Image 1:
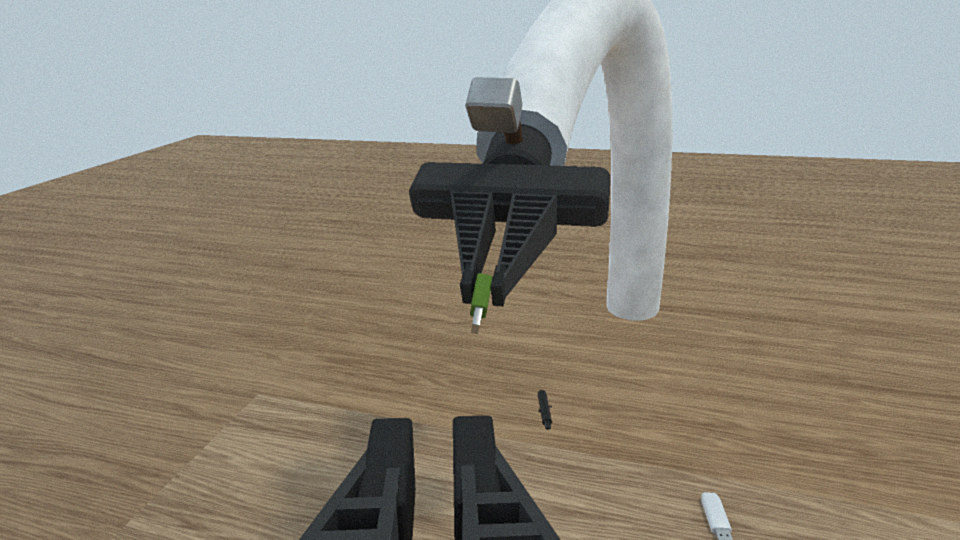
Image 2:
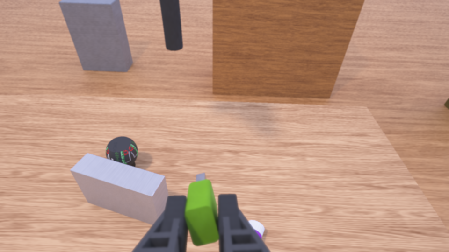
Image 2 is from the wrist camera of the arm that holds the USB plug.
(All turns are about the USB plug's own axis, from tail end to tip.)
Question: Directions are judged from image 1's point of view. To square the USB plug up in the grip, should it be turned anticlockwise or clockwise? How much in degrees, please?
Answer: anticlockwise, 12.5 deg

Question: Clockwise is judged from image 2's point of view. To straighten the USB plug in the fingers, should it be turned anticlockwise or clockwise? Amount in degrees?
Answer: clockwise, 12.5 deg

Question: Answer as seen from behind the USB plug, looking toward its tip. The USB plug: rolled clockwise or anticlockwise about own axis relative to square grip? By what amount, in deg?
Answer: anticlockwise, 12.5 deg
